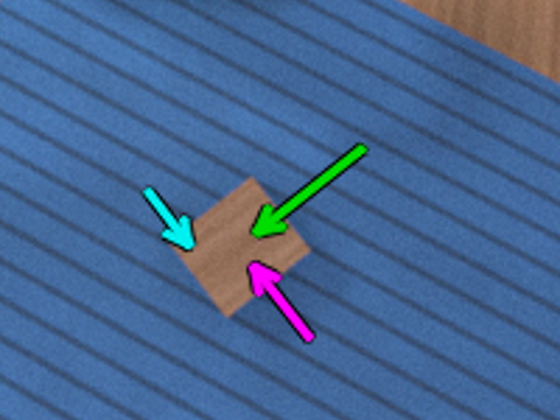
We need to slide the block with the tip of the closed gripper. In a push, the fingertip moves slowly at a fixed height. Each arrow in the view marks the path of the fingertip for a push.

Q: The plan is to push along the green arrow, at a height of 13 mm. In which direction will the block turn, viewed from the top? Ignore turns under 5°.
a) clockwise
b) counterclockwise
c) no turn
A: c
